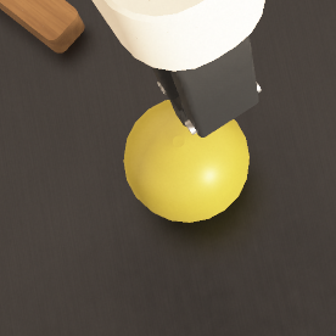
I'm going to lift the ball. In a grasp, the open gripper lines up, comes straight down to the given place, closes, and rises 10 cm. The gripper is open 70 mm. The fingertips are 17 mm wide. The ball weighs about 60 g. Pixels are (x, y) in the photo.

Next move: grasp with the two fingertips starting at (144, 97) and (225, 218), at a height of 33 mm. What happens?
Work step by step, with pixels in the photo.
Way in: clear.
The fingers overlap it by 24 mm from their tips.
Width at the pads: 56 mm
Once gripped, the pads press on it about 10° from head-on.
Weight: about 60 g
Center of mass: (186, 159), 1 mm horizontally from the middle of where it's gripped
The pads can hold that.
Answer: It's held firmly, and lifts cleanly.
